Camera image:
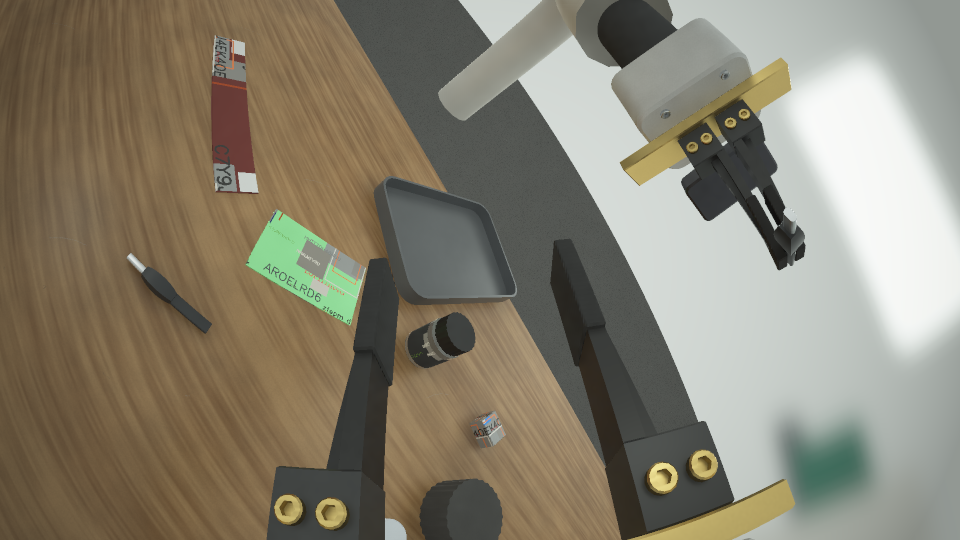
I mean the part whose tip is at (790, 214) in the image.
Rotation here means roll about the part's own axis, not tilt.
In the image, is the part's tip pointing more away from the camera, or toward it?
Toward
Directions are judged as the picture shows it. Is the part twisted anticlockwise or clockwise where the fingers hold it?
Anticlockwise
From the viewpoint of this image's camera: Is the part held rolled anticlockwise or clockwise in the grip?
Anticlockwise
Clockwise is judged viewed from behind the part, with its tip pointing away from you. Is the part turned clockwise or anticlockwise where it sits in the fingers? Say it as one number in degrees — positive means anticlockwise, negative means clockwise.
-17
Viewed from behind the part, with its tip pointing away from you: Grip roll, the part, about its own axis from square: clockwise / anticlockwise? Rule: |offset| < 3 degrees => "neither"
Clockwise
